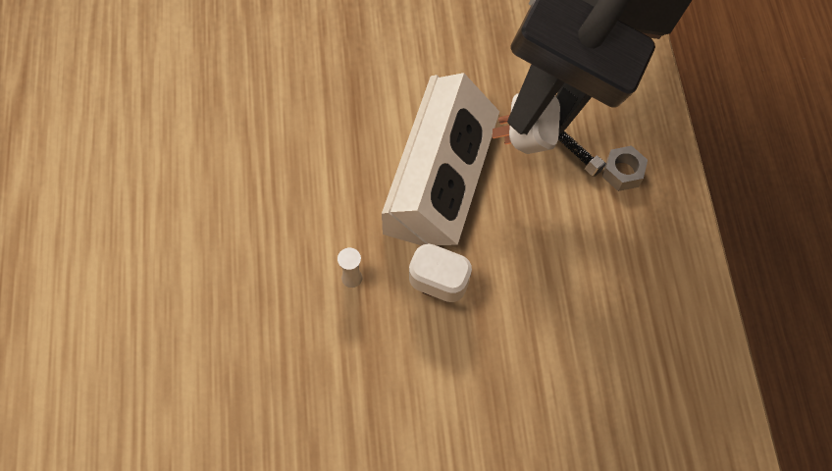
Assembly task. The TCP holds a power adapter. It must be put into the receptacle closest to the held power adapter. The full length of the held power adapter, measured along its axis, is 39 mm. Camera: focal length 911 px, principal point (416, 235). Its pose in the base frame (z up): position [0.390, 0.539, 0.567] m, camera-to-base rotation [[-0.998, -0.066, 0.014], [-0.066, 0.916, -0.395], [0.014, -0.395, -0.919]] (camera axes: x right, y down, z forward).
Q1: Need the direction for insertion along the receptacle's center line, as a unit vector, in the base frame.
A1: [0.76, -0.18, -0.62]
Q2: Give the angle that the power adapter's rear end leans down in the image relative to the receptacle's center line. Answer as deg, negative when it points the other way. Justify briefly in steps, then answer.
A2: Tip at (499, 129)
30 mm back along its center line: (537, 120)
If it were straight, that would be at (538, 124)
The difference has a component of 3.5 px up in the image
At about 1.62 px/mm, that's 3.5 / 1.62 = 2.2 mm
Its rear end leans asin(2.2 / 30) = 4° that way, so its tip points down in the image
So: -4
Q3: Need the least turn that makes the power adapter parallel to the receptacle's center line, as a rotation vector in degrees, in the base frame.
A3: [-2, -4, -1]
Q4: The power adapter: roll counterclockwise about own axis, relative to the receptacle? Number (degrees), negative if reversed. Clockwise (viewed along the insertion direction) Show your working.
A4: Across its tip, its midline runs from (498, 141) to (500, 117)
Matched to the receptacle, that would run from (496, 139) to (502, 118)
So it's rolled about 15° counterclockwise
So: 15
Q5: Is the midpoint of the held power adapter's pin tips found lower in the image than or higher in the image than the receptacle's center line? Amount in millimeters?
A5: Higher, 2.0 mm
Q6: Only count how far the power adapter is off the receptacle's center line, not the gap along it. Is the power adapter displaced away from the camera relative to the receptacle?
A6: Yes
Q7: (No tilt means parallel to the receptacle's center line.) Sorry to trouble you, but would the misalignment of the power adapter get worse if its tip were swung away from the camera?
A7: Yes
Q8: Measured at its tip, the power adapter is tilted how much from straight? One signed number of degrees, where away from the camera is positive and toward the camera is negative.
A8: +2°
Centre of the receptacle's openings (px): (466, 136)
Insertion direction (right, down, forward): [-0.76, 0.03, 0.65]
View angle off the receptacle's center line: 53 deg
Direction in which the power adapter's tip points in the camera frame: [-0.72, 0.10, 0.69]
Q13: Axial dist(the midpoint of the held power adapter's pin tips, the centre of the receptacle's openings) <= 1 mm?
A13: No
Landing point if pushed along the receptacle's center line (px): (468, 133)
